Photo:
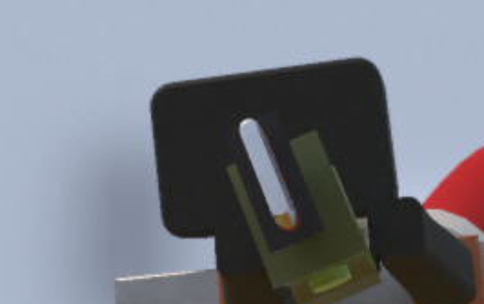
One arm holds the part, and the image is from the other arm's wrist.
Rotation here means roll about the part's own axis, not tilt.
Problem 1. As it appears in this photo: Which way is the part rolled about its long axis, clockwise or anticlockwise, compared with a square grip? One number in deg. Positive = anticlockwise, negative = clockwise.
17.1

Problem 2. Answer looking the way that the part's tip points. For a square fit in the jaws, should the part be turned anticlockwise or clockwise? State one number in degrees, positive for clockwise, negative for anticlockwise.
-17.1
